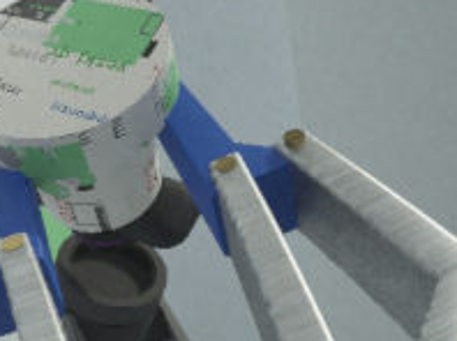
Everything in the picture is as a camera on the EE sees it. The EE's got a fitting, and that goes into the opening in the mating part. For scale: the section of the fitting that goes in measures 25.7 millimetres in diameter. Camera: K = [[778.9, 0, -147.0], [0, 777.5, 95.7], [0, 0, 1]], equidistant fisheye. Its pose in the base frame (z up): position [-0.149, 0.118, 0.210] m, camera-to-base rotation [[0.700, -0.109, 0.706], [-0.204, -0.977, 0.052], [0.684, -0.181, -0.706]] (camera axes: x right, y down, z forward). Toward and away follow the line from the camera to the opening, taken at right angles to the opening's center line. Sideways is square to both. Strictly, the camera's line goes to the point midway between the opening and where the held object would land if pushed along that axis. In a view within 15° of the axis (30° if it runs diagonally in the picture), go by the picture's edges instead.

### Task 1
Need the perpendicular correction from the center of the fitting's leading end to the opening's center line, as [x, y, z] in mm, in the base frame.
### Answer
[-0.6, -3.3, 4.3]
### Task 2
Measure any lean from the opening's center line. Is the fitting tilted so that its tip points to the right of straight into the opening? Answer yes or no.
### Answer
yes
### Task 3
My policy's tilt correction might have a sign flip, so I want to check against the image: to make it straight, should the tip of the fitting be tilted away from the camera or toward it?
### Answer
The tip should be tilted toward the camera.
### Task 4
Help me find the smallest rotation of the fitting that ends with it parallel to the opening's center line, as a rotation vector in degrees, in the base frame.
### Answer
[12, 17, -18]
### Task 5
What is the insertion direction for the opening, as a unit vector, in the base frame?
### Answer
[0.27, -0.79, -0.56]
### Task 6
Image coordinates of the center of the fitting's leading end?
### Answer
(112, 216)
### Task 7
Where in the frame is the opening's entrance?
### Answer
(113, 265)
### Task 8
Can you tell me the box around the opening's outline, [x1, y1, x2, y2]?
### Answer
[71, 235, 154, 296]
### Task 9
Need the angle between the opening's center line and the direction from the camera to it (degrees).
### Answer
48 degrees
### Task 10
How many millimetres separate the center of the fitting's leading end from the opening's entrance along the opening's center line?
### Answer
15.7 mm
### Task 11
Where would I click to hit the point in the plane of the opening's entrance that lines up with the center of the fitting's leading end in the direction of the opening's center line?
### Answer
(100, 255)
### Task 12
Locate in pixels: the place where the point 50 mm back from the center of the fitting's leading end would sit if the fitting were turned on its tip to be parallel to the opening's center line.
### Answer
(153, 70)
